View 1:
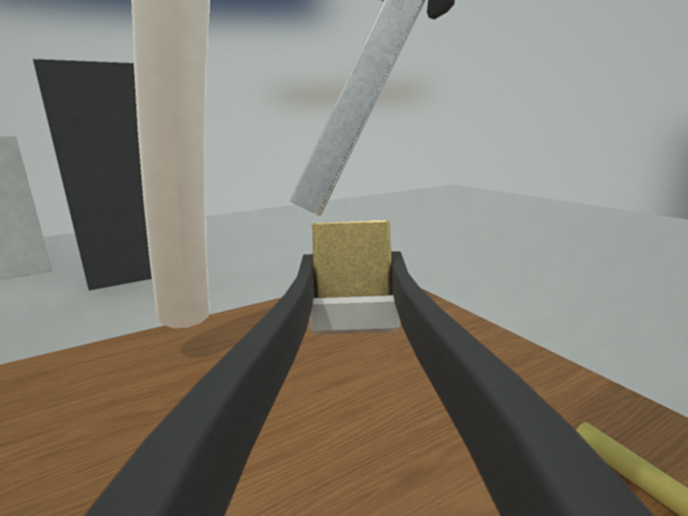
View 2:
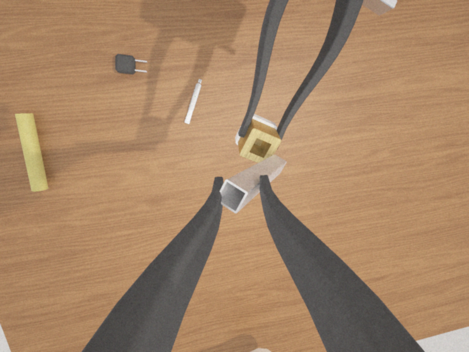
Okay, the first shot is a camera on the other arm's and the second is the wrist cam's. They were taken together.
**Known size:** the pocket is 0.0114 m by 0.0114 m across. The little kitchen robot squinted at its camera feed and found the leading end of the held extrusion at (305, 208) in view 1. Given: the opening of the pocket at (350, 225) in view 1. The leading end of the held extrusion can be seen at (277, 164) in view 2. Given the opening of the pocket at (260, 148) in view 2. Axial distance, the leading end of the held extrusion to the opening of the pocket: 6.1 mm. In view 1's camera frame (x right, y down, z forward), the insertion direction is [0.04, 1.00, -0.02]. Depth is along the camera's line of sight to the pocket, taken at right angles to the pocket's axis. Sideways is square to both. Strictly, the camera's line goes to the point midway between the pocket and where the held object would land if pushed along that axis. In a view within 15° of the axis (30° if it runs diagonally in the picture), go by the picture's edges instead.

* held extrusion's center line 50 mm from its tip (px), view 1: (377, 58)
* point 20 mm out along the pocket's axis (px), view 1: (348, 159)
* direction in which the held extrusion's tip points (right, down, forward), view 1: [-0.44, 0.89, 0.12]
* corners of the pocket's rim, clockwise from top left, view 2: (256, 137), (271, 144), (263, 158), (249, 152)
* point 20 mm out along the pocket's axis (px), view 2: (264, 161)
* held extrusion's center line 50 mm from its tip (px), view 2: (257, 177)
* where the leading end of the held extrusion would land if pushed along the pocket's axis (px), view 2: (275, 160)
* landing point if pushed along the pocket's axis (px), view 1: (306, 228)
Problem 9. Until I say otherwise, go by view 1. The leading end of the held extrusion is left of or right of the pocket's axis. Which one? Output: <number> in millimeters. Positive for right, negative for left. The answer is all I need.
-13.6
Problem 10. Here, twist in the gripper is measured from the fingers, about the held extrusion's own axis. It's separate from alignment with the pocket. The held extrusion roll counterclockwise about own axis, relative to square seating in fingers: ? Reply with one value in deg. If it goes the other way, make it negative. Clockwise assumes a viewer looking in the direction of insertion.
-30
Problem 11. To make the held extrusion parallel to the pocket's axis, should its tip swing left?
no
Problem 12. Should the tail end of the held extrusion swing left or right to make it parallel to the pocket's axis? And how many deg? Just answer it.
left, 28°
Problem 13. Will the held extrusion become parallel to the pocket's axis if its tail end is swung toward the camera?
no
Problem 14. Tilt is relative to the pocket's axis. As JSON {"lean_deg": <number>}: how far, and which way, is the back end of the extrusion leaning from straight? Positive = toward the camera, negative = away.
{"lean_deg": 10}
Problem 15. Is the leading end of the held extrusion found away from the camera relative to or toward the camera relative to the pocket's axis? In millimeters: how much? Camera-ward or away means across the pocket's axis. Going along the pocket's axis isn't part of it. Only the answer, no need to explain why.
away, 4.4 mm
